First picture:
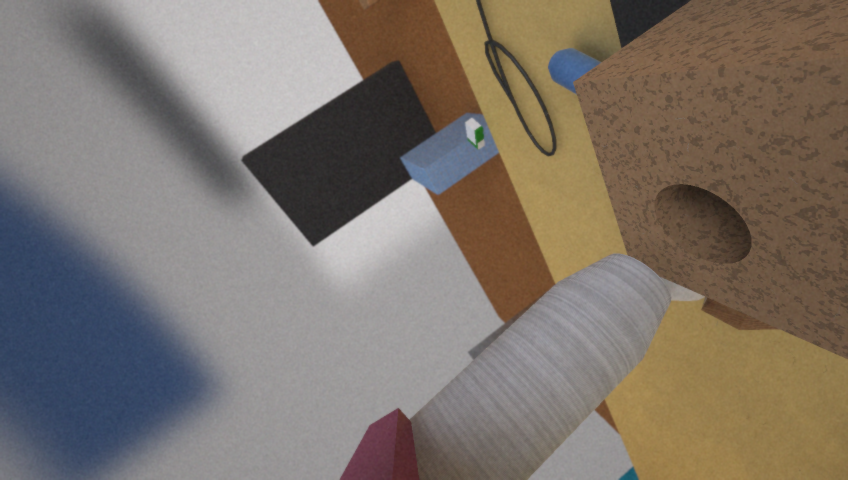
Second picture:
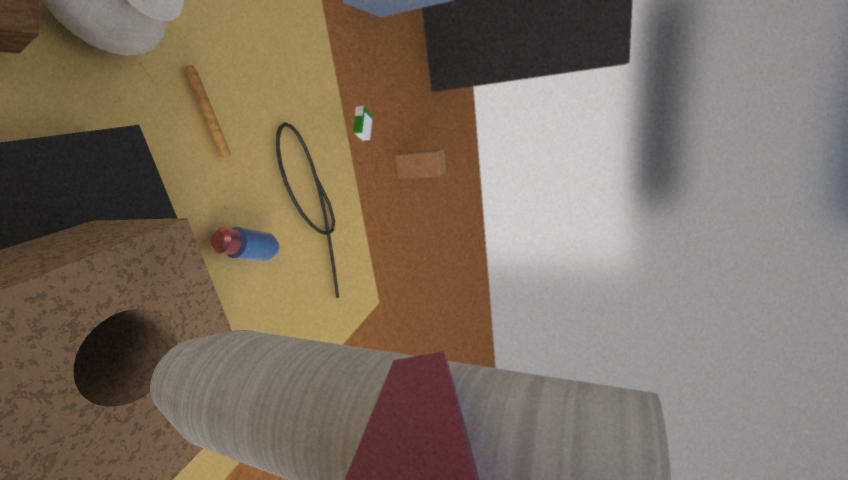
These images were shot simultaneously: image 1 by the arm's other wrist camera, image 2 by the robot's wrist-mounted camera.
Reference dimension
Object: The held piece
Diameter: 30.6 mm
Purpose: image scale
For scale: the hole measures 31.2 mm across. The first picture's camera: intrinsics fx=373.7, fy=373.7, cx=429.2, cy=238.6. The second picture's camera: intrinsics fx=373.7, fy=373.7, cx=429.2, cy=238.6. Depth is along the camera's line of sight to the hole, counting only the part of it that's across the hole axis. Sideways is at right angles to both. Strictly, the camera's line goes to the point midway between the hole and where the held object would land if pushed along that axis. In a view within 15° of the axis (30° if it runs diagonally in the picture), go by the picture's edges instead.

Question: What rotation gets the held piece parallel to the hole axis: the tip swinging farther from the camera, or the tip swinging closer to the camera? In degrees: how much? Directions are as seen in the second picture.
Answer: 5° closer
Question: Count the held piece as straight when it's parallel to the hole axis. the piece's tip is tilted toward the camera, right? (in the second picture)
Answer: no
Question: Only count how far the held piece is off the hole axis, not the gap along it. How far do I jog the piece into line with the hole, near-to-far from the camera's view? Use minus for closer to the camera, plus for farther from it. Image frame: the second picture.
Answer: +1.1 mm
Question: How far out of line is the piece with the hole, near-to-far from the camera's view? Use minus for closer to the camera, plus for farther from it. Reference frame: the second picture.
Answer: -1.1 mm
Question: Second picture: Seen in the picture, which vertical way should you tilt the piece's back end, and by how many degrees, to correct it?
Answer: Up, 2°
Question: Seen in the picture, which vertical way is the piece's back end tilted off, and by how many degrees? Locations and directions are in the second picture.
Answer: Down, 2°
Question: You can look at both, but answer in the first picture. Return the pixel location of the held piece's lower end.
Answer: (636, 280)
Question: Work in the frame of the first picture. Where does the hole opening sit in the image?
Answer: (697, 224)
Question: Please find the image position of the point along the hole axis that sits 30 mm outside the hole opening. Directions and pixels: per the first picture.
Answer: (629, 279)
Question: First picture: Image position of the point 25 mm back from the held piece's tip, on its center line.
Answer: (580, 335)
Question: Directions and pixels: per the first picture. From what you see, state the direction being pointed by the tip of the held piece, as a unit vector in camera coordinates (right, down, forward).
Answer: [0.76, -0.62, 0.18]
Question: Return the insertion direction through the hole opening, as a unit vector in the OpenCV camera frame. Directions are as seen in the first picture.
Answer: [0.81, -0.58, 0.12]
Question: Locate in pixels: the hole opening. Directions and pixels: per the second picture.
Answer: (131, 355)
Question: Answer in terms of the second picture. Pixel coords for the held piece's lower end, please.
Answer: (189, 375)
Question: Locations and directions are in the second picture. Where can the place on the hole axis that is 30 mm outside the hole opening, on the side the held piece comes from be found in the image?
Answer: (196, 366)
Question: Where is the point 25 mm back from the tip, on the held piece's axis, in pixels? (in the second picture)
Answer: (247, 390)
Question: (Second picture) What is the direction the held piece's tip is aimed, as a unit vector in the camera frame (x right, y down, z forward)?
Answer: [-0.90, 0.00, 0.43]
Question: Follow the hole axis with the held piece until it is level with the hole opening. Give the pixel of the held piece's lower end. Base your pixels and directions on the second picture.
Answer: (123, 364)
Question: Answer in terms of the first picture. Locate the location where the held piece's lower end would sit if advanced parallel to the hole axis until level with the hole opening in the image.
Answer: (706, 224)
